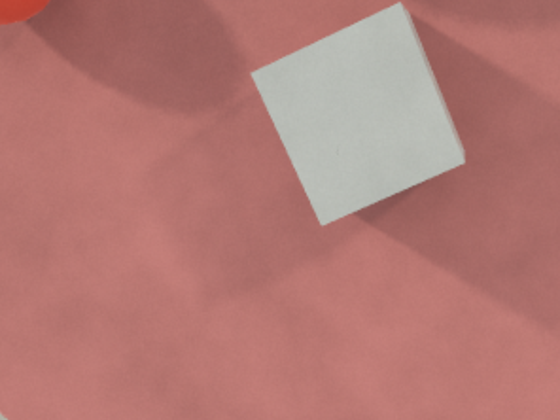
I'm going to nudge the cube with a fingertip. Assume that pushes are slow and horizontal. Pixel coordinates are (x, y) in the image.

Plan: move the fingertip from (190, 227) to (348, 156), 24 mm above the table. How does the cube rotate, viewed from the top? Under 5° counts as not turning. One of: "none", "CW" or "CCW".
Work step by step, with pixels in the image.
In the image, it goes mostly right.
The center of mass is at (366, 115).
The push's line passes below the center of mass.
Pushing right, below the center of mass, turns it counterclockwise.
Answer: CCW
